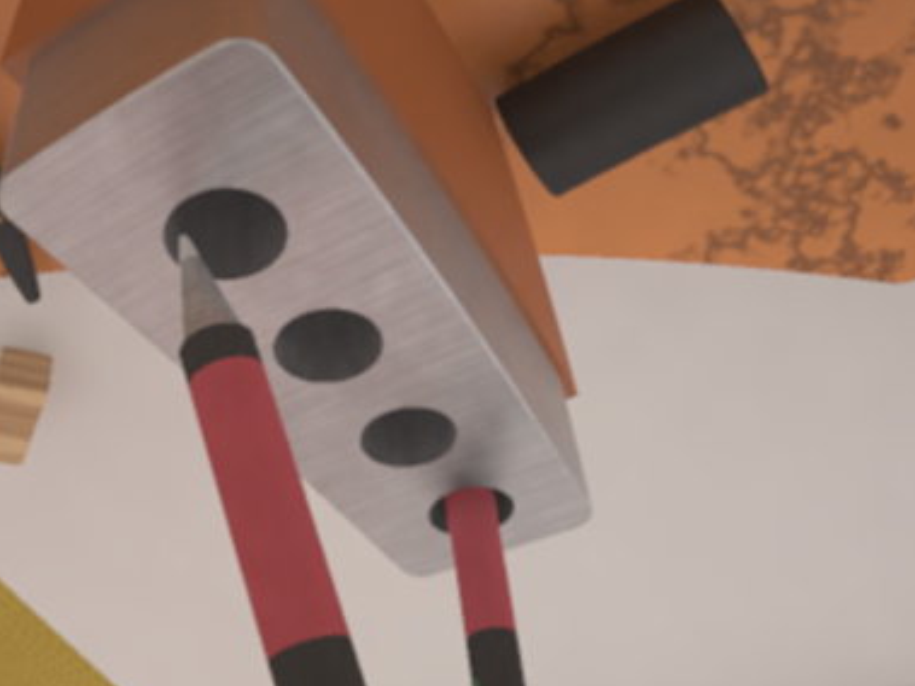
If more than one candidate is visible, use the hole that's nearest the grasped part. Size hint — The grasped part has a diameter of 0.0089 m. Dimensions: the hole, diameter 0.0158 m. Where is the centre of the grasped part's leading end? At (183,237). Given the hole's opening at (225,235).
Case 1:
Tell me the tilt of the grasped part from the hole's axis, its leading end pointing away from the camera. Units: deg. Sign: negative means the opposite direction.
-9
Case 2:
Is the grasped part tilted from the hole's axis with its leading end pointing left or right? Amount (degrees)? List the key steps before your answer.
Leading end at (183,237)
50 mm back along its center line: (295,603)
If it were straight, that would be at (176,585)
The difference has a component of 120.3 px right
At about 10.17 px/mm, that's 120.3 / 10.17 = 11.8 mm
Its tail end leans asin(11.8 / 50) = 14° that way, so its leading end points left
So: Left, 14°
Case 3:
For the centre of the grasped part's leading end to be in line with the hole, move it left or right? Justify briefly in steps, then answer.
Leading end at (183,237), hole at (225,235)
Gap along the axis ≈ 2.5 mm
Pushed straight in, it lands at (183,225)
Its miss has a component of 41.9 px left
Scale that way ≈ 8.01 px/mm
Offset = 41.9 / 8.01 = 5.2 mm
So: Right
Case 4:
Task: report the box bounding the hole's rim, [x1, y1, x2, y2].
[162, 187, 287, 280]
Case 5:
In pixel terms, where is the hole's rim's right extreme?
(288,236)
